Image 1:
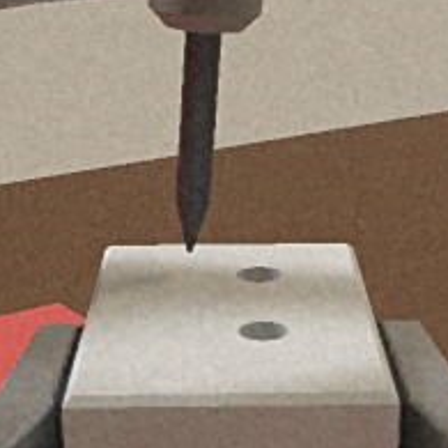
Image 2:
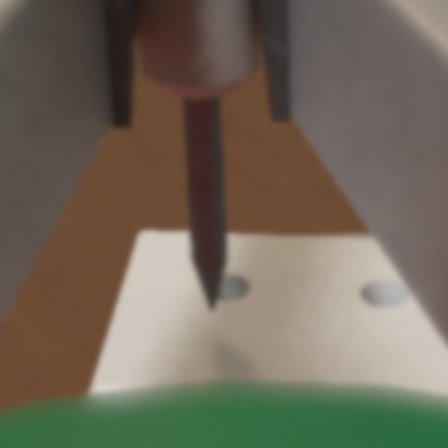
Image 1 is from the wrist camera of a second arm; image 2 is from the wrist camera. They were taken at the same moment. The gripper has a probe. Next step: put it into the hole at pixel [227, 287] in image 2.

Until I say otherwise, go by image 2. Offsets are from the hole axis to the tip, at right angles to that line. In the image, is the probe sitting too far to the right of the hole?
No

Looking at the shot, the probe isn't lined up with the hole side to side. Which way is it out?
Left

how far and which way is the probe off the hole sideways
2 mm left

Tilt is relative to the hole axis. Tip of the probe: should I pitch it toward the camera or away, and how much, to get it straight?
Away, 5°

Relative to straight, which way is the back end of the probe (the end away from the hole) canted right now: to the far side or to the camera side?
Far side

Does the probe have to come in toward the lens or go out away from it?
out

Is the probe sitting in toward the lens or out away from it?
in

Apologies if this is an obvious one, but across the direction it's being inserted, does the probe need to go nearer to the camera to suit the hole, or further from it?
further
